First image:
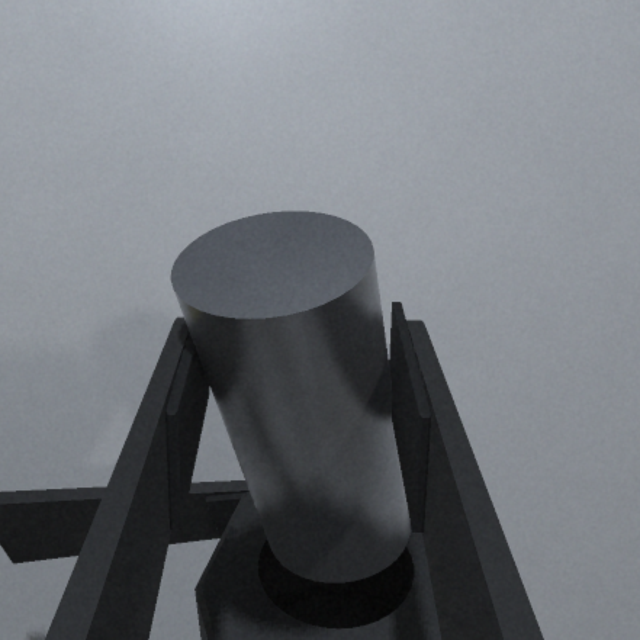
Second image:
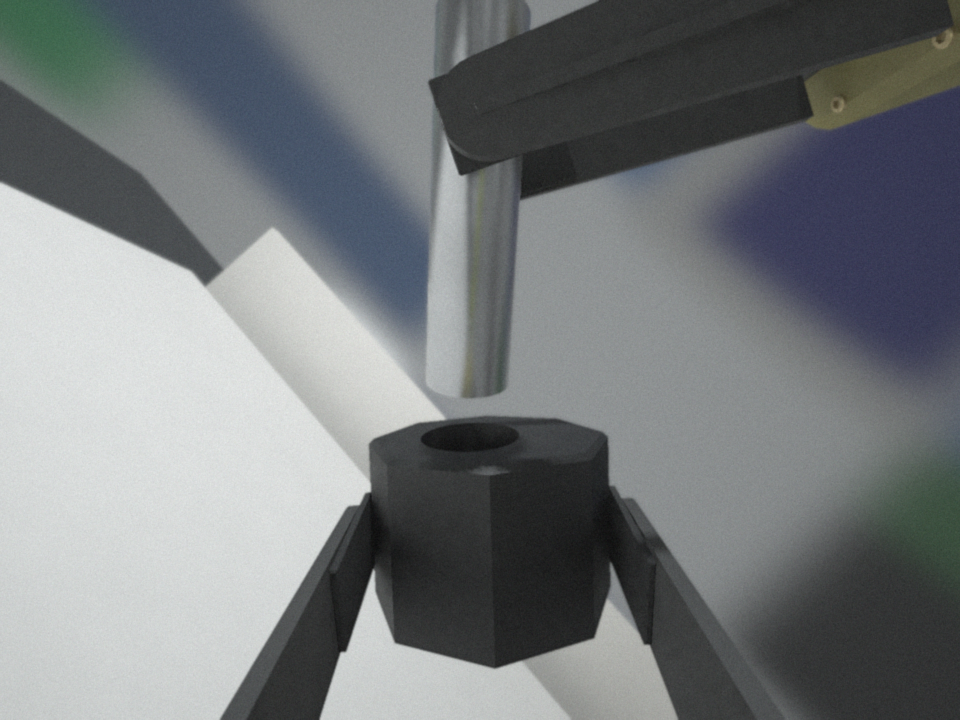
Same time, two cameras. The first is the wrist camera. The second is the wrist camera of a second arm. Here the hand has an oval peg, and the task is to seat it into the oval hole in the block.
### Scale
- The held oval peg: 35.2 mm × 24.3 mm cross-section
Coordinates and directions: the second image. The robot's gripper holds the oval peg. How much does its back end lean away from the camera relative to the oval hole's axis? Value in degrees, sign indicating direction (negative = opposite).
-9
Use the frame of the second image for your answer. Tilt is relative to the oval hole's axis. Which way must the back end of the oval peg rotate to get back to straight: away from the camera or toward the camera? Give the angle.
Away from the camera, 9°
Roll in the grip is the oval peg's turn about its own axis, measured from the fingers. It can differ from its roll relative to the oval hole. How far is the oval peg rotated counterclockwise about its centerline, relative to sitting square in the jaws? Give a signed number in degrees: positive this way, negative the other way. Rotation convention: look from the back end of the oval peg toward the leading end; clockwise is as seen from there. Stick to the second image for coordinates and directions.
0
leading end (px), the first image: x=338, y=528
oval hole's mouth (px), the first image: x=335, y=565
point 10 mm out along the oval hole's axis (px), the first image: x=337, y=543
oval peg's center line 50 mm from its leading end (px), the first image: x=309, y=411
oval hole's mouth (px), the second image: x=470, y=435
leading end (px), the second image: x=467, y=380
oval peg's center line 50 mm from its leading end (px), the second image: x=475, y=204
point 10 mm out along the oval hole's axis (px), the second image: x=469, y=401
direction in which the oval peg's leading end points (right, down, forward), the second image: [-0.05, 0.97, 0.22]
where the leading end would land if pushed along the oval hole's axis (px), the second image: x=469, y=435
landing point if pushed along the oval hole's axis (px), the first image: x=336, y=564
